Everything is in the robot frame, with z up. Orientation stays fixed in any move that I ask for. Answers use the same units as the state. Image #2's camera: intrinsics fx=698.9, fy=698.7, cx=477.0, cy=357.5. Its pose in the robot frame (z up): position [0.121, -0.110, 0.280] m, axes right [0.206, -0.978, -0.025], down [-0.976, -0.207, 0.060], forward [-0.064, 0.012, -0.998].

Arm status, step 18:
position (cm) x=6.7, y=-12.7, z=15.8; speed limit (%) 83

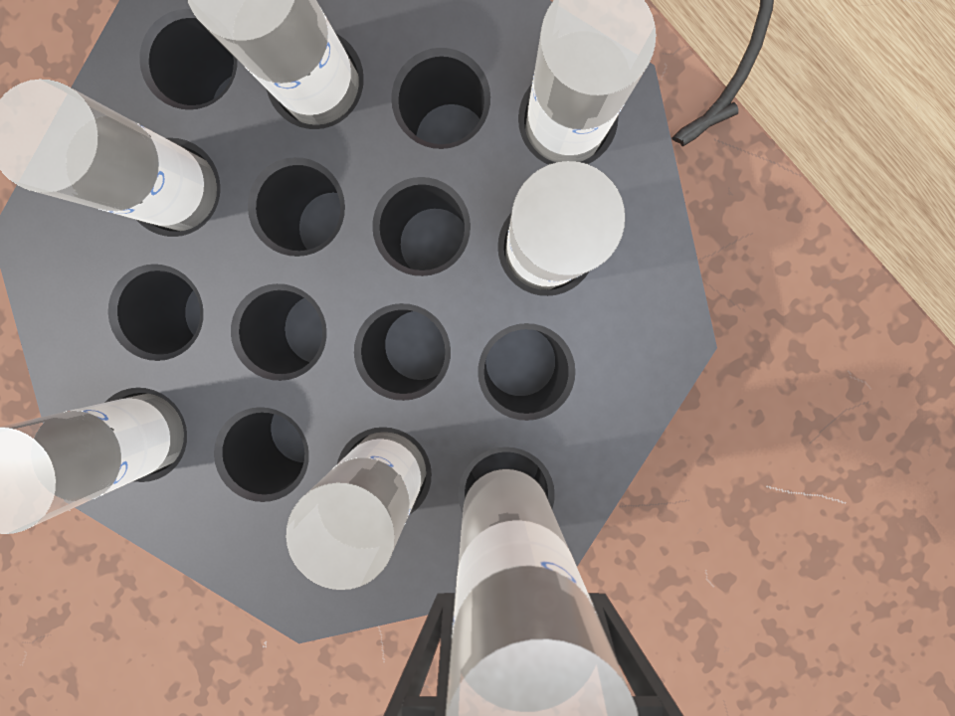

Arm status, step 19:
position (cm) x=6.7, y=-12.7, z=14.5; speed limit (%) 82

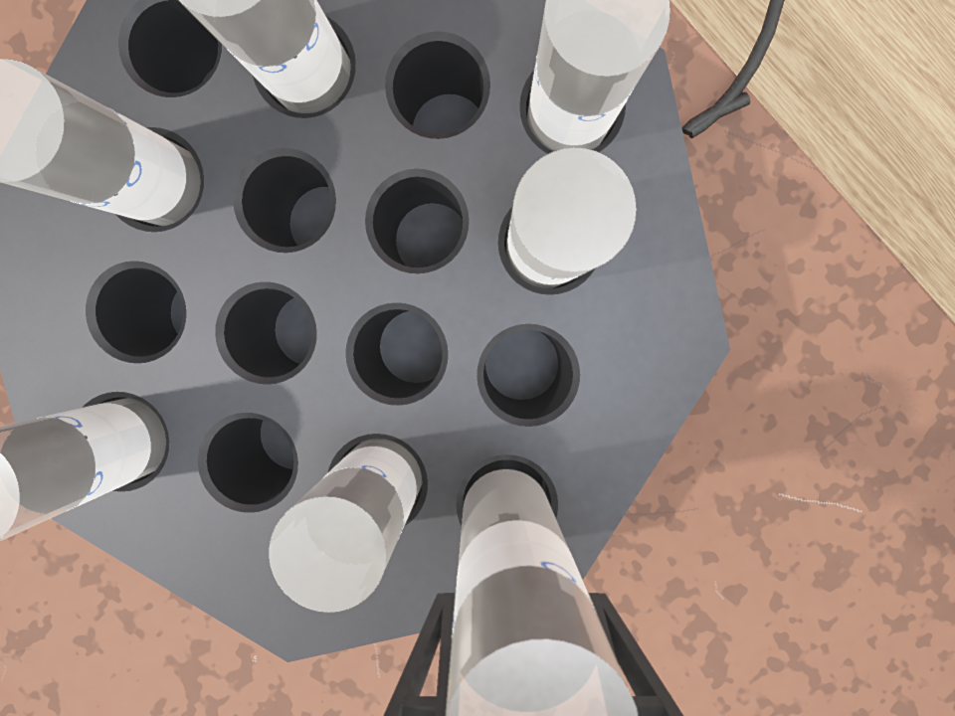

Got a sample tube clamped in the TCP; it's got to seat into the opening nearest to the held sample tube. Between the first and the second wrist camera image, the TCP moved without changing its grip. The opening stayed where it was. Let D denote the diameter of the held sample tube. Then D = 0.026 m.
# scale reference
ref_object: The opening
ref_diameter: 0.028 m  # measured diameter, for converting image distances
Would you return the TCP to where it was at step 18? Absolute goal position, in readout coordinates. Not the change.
x=6.7, y=-12.7, z=15.8
